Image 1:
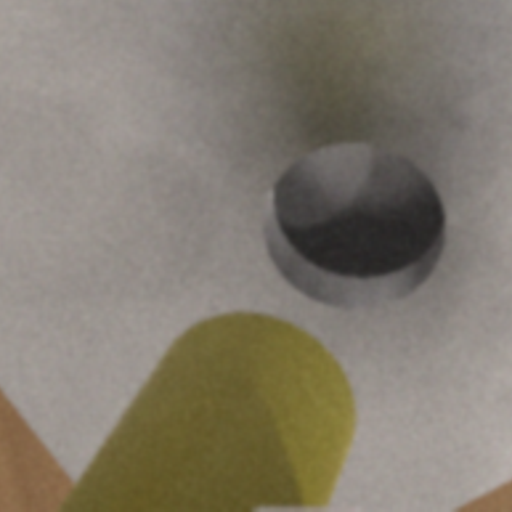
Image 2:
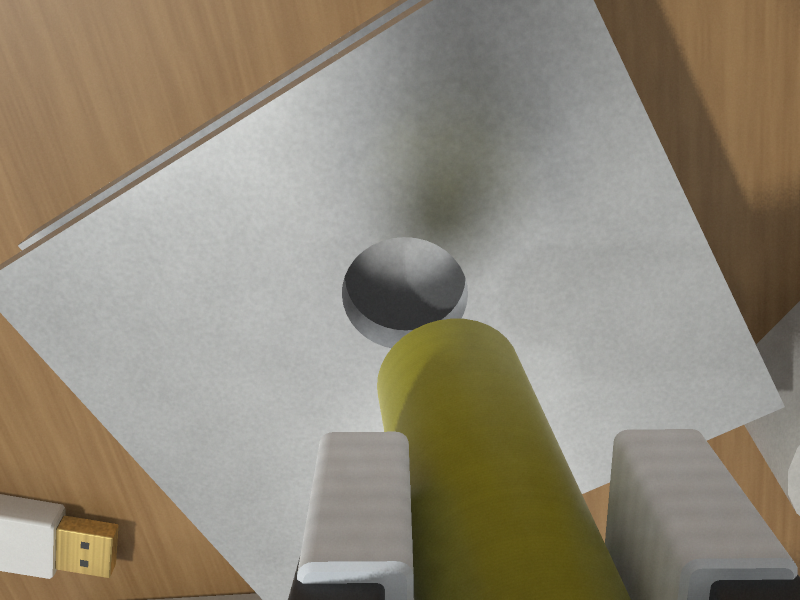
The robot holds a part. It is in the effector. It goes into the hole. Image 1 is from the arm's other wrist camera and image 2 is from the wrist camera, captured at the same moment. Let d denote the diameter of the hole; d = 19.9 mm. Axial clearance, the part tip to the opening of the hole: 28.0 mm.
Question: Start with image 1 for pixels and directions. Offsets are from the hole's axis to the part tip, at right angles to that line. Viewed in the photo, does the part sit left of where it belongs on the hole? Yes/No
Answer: Yes
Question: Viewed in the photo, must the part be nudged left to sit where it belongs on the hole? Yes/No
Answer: No
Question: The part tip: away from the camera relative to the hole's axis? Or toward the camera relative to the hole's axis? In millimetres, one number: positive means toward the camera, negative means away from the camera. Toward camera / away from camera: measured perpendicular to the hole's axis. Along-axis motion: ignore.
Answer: -3
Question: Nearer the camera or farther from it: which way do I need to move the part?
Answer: Nearer the camera.
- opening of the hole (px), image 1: (354, 227)
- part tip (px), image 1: (254, 407)
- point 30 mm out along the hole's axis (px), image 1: (317, 401)
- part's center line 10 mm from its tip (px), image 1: (214, 483)
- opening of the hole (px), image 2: (404, 295)
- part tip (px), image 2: (449, 381)
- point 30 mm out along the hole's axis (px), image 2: (402, 403)
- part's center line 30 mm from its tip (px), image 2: (504, 557)
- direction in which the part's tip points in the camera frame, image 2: [-0.12, -0.47, 0.87]
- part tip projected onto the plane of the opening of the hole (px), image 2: (442, 284)
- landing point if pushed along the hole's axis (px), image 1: (301, 244)
